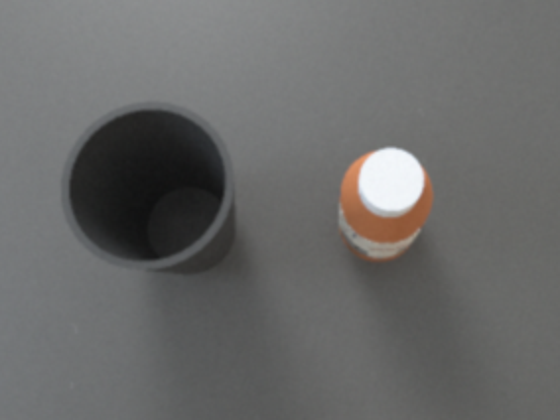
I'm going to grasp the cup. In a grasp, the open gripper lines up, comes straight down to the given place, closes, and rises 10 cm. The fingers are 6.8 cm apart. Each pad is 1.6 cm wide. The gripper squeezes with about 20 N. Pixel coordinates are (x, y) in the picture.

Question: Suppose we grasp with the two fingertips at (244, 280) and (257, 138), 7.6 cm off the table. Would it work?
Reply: No
